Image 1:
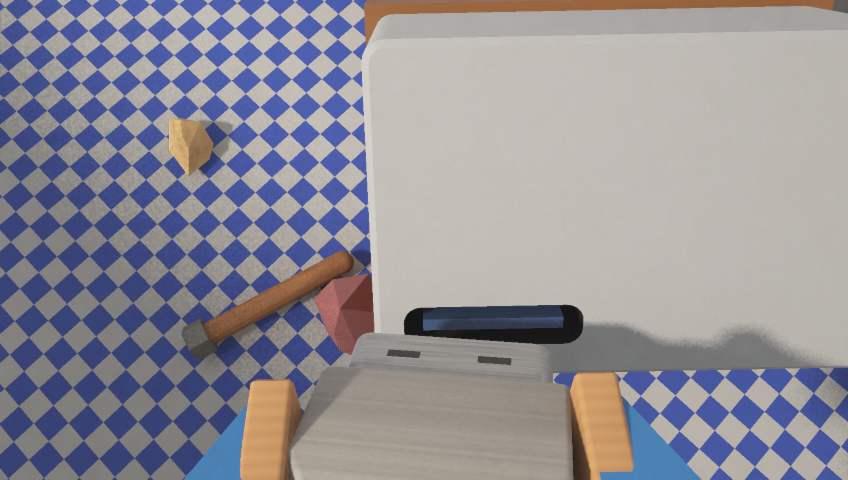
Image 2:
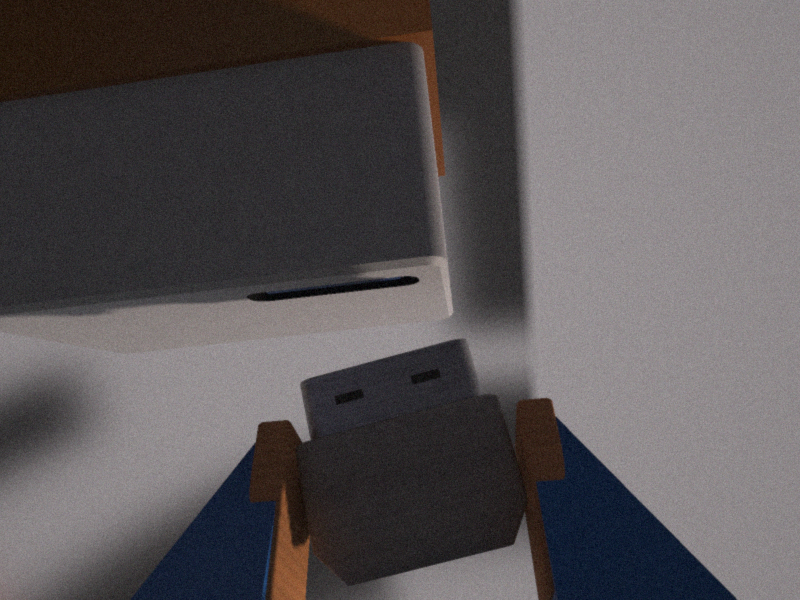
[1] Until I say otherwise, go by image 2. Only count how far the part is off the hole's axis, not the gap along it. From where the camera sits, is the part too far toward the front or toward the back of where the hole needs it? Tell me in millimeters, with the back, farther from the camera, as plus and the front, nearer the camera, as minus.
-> +1.2 mm

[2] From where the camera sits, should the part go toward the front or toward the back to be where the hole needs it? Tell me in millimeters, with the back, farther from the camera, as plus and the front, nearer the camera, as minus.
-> -1.2 mm

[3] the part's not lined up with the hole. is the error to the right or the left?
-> to the right

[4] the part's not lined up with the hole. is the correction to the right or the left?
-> to the left

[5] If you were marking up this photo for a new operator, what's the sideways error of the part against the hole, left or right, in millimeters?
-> Right, 8.1 mm

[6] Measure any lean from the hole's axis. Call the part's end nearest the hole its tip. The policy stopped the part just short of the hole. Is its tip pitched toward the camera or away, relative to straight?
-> Its tip is pitched away from the camera.

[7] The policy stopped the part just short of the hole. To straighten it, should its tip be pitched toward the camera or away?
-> Its tip should be pitched toward the camera.

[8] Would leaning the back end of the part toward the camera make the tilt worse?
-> Yes

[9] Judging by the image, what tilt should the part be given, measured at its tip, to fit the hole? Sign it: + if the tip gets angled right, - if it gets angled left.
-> 8.0°

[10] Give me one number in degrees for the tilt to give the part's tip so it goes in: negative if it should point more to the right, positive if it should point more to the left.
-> -8.0°
